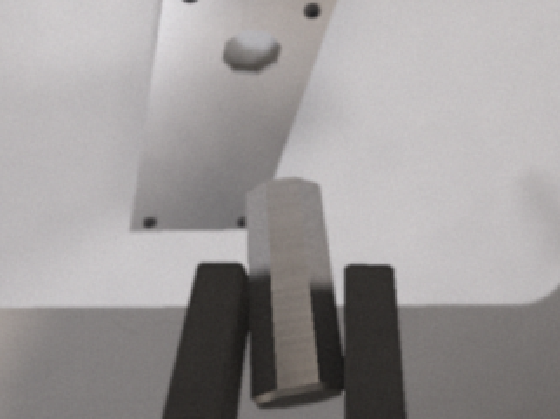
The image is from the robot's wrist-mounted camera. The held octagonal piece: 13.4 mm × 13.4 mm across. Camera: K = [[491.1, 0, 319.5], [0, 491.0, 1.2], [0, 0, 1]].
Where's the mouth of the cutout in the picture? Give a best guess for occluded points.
[251, 53]

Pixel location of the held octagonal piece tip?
[283, 193]

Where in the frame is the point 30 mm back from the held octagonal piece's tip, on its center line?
[300, 398]

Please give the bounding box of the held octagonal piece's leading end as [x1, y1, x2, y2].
[250, 176, 316, 207]

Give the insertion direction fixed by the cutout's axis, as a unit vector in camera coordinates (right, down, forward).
[-0.19, -0.55, 0.82]

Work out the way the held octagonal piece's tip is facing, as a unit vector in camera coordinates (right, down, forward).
[-0.13, -0.69, 0.71]

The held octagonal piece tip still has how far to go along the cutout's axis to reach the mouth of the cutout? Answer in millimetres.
41 mm

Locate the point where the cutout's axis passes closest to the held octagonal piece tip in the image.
[270, 195]

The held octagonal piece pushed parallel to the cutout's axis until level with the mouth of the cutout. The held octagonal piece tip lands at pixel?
[262, 52]

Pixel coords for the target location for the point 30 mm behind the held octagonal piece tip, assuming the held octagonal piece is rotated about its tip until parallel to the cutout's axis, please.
[313, 385]

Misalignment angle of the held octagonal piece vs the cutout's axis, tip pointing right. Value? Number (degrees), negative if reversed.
4

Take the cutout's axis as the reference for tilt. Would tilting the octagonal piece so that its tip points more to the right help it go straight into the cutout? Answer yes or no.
no

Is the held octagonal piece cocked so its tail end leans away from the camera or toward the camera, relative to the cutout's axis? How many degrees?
Away, 10°

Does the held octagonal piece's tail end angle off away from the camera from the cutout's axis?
Yes

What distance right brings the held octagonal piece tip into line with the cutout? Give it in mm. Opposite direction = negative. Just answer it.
-3

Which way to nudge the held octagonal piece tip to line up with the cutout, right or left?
Left
